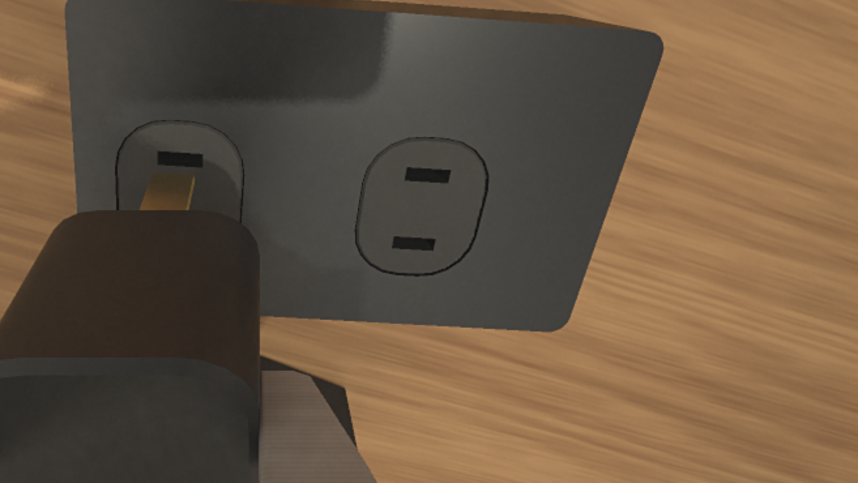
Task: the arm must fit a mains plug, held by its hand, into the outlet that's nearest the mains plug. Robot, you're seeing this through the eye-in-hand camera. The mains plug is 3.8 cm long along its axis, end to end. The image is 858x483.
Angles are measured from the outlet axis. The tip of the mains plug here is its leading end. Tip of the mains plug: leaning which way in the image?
Left
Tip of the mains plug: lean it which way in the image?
Right
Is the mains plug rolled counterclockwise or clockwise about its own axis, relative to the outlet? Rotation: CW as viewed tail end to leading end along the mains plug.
counterclockwise
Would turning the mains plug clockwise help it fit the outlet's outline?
Yes.
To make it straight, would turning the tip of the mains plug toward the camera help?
No
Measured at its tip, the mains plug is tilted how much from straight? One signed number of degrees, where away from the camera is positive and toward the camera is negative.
-7°
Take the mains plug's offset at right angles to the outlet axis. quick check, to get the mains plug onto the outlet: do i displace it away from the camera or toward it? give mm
toward the camera, 1 mm
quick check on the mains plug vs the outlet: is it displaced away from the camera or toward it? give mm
away from the camera, 1 mm
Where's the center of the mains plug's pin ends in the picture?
(177, 210)
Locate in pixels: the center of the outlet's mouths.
(179, 195)
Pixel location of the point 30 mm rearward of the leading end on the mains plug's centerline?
(135, 376)
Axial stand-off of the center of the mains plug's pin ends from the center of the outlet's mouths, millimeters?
3 mm
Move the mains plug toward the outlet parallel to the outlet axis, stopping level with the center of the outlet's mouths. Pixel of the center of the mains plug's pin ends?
(179, 202)
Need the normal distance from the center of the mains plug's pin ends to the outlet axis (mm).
1 mm
